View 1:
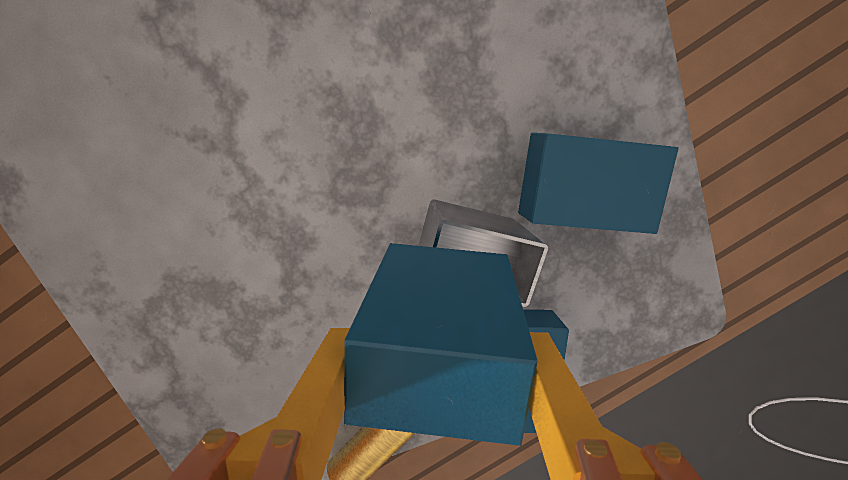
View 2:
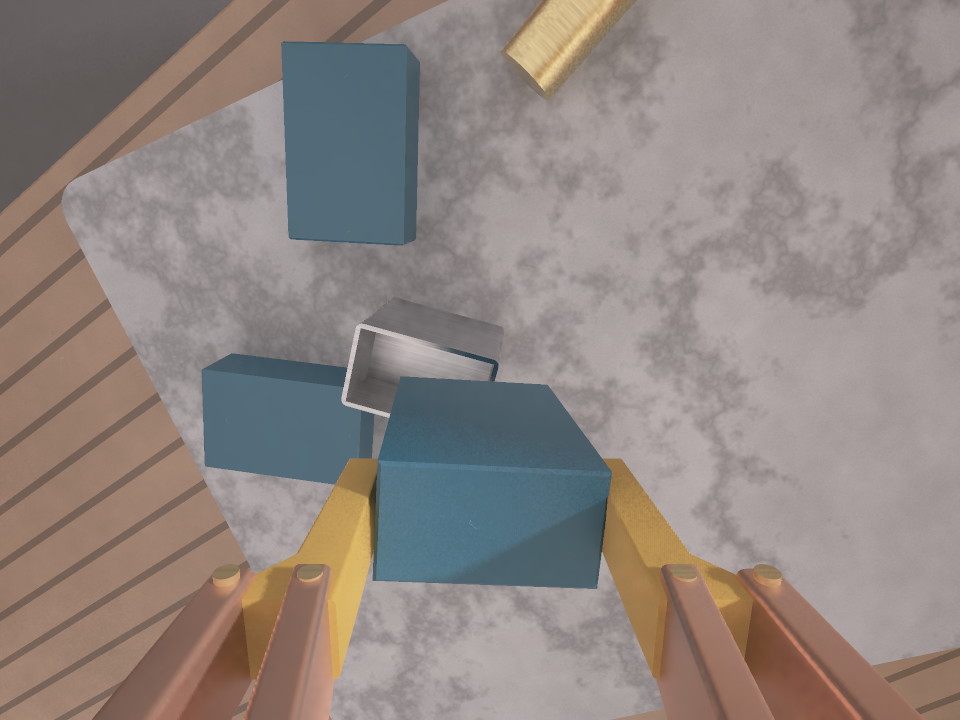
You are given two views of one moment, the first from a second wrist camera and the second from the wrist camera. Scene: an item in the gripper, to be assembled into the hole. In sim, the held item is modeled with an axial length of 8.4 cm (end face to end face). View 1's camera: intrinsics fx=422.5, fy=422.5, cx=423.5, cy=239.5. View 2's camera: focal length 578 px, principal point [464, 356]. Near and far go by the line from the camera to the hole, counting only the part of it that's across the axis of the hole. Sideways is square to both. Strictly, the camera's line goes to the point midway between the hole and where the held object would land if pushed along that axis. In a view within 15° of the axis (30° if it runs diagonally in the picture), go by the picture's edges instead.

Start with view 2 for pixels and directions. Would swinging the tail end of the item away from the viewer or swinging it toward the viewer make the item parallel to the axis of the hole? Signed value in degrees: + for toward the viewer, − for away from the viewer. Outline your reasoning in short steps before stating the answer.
Tip at [471, 419]
50 mm back along its center line: [480, 471]
If it were straight, that would be at [455, 481]
The difference has a component of 18.2 px toward the viewer
At about 3.04 px/mm, that's 18.2 / 3.04 = 6.0 mm
Its tail end leans asin(6.0 / 50) = 7° that way, so its tip points away from the viewer
So: -7
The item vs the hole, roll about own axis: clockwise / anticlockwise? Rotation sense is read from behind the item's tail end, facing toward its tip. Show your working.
Across its tip, its midline runs from [401, 415] to [540, 422]
Matched to the hole, that would run from [403, 403] to [538, 434]
So it's rolled about 10° anticlockwise
So: Anticlockwise
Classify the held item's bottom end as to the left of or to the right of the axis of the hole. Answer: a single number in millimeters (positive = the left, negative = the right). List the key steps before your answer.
Tip at [471, 419], hole at [418, 383]
Gap along the axis ≈ 29.2 mm
Pushed straight in, it lands at [477, 393]
Its miss has a component of 59.2 px to the right
Scale that way ≈ 2.32 px/mm
Offset = 59.2 / 2.32 = 25.5 mm
So: -25.5
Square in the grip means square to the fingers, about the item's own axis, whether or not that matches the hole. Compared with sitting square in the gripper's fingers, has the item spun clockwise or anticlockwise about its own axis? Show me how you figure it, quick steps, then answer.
Across its tip, its midline runs from [401, 415] to [540, 422]
Square in the fingers, that would run from [401, 420] to [541, 418]
So it's rolled about 4° clockwise
So: Clockwise
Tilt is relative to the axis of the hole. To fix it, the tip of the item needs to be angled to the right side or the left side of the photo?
It needs to be angled to the right side.
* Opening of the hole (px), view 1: [485, 264]
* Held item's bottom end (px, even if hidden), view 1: [445, 277]
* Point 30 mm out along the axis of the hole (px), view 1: [498, 284]
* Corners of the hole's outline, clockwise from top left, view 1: [443, 223], [544, 247], [525, 303], [426, 282]
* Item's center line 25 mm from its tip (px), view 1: [443, 302]
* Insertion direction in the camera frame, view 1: [-0.06, -0.26, 0.96]
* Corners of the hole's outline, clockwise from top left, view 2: [360, 327], [494, 364], [473, 437], [345, 401]
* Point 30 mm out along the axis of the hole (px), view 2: [403, 408]
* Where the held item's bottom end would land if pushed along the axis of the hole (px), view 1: [439, 259]
